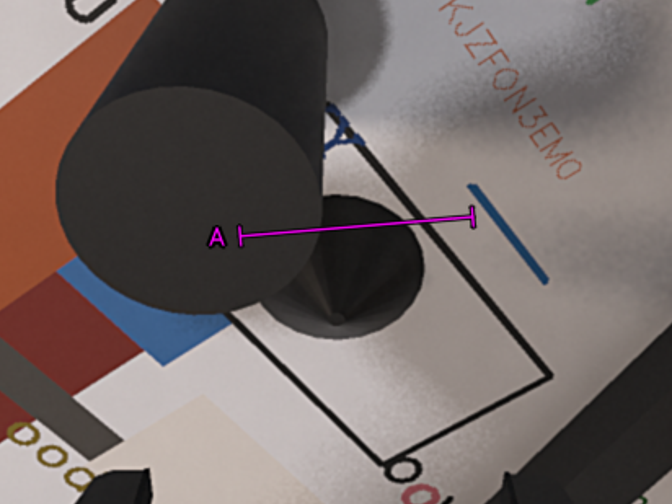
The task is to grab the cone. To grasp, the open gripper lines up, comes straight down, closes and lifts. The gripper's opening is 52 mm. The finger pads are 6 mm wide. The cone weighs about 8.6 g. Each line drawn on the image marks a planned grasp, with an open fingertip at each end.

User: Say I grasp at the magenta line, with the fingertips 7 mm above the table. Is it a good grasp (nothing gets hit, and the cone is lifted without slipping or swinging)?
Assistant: No
